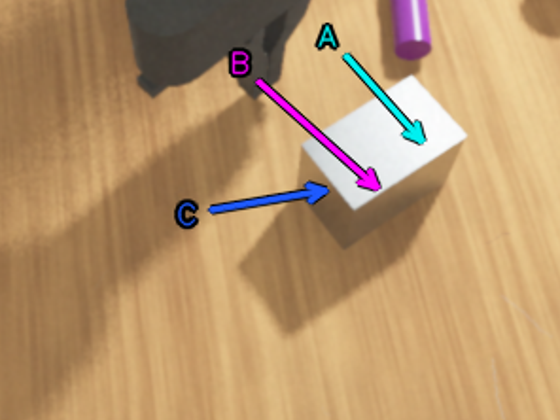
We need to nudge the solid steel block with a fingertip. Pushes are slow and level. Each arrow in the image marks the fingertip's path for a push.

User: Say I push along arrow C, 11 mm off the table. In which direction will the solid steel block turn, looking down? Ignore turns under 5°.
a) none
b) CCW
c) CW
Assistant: a
